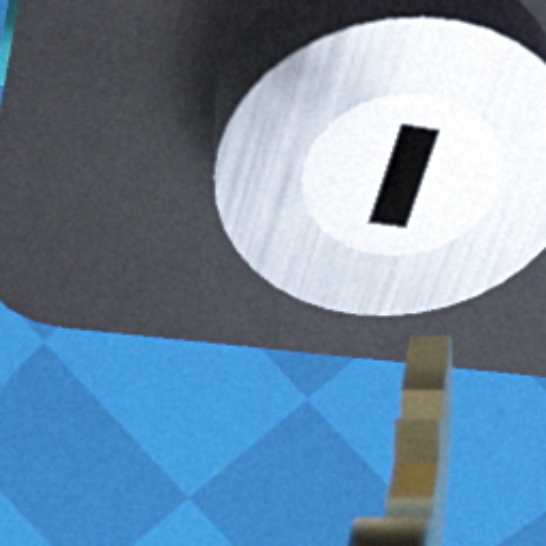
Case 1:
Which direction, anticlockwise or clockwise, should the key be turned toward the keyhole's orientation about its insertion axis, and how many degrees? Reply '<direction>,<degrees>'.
clockwise,18
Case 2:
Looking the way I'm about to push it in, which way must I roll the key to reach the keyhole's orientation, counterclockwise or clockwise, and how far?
Clockwise, 18°.
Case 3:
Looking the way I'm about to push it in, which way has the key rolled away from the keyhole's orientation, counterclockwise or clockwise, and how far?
Counterclockwise, 18°.
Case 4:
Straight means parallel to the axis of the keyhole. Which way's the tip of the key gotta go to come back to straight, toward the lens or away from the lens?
Toward
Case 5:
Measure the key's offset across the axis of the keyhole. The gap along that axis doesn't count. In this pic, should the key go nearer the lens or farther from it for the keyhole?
Nearer
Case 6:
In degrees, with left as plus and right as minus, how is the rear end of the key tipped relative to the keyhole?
+11°
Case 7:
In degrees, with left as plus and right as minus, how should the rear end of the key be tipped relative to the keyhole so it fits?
-11°
